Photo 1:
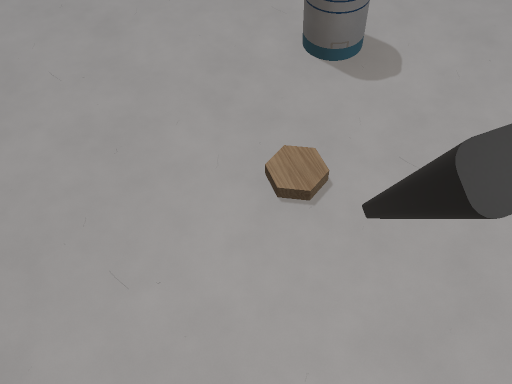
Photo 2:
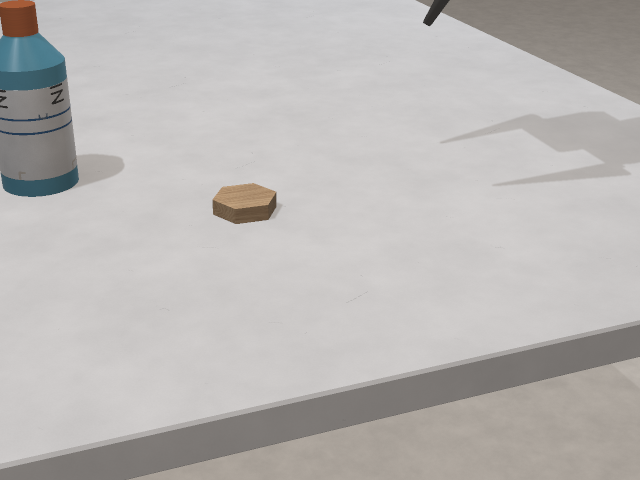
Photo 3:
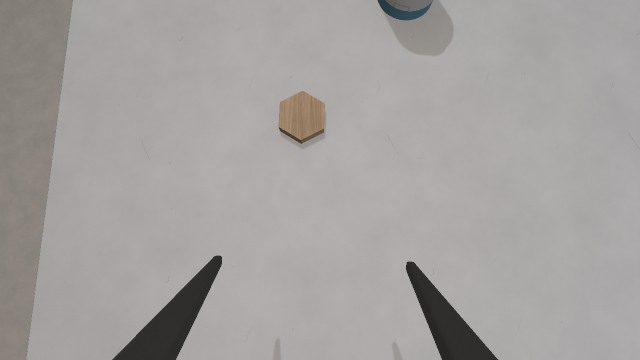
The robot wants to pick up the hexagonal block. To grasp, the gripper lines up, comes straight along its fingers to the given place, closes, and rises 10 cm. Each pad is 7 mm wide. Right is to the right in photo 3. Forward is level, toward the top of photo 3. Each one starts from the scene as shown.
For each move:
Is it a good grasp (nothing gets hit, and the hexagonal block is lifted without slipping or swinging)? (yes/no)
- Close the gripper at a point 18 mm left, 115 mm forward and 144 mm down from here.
no
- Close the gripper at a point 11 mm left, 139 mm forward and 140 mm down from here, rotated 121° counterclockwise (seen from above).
yes
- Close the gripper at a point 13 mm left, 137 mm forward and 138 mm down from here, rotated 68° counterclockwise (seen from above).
yes
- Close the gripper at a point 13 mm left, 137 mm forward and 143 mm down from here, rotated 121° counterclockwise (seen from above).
yes
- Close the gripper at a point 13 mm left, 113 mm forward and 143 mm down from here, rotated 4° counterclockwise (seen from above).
no
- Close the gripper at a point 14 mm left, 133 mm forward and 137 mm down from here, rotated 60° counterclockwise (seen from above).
yes
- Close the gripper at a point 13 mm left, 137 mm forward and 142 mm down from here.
yes
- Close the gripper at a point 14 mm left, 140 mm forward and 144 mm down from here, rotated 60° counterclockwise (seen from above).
yes
